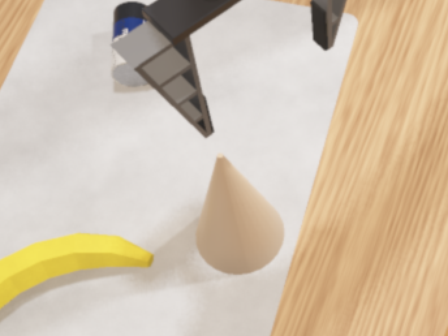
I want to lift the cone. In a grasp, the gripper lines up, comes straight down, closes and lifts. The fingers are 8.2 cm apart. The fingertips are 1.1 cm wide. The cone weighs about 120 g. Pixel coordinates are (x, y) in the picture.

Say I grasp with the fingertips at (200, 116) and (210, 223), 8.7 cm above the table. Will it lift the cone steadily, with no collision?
No
